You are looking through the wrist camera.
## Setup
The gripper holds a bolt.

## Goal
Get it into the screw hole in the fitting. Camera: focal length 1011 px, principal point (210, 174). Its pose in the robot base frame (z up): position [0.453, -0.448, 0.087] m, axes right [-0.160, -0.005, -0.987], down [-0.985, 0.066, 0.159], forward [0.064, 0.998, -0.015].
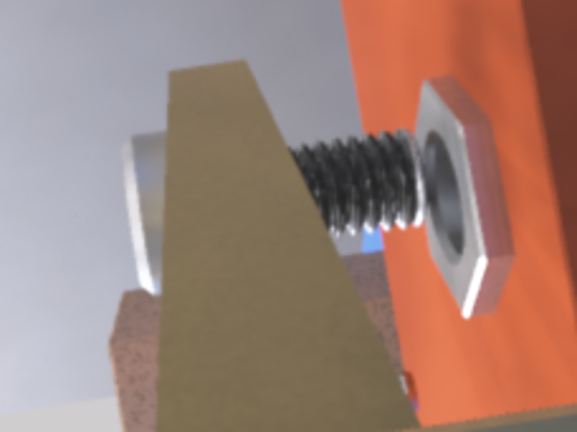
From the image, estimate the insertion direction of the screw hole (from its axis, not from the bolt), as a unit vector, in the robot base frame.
[0.00, 0.00, -1.00]
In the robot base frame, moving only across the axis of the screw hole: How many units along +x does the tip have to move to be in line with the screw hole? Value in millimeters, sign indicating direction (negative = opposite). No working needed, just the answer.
-3.0
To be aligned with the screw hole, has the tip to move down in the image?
Yes
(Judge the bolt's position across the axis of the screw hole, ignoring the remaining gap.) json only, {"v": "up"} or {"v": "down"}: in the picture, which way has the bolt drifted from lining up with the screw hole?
{"v": "up"}
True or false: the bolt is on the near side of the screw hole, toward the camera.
False
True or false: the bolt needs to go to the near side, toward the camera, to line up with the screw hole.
True
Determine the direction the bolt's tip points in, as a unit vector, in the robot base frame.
[-0.02, 0.01, -1.00]
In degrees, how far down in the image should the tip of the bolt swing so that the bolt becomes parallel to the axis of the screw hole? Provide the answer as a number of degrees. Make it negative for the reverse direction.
-1
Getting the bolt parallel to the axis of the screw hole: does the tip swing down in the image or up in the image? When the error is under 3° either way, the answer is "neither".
neither
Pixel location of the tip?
(414, 176)
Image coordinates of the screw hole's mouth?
(442, 197)
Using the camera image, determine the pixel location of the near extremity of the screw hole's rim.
(458, 196)
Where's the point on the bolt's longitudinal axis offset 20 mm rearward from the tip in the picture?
(243, 200)
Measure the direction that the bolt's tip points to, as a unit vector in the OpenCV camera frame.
[0.99, -0.14, 0.03]
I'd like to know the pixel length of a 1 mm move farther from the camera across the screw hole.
2.1
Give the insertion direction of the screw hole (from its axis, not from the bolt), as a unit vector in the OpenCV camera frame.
[0.99, -0.16, 0.02]
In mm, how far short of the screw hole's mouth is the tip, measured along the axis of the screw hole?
2.0 mm
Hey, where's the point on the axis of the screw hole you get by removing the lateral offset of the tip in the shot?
(425, 200)
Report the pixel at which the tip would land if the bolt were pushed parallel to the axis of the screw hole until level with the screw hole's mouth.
(431, 173)
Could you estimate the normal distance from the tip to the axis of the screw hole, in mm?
4.7
